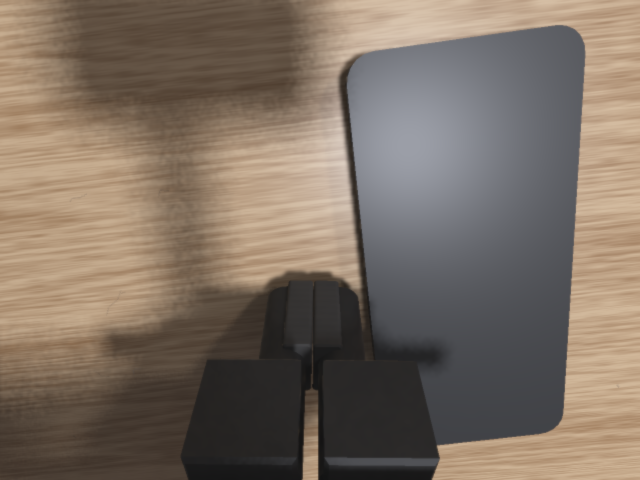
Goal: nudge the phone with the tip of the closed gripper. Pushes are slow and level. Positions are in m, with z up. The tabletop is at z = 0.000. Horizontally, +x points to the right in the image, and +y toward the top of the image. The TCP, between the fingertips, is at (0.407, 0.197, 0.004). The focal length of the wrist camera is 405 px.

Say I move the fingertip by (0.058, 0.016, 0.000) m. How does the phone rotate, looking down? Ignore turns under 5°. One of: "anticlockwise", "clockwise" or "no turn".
no turn
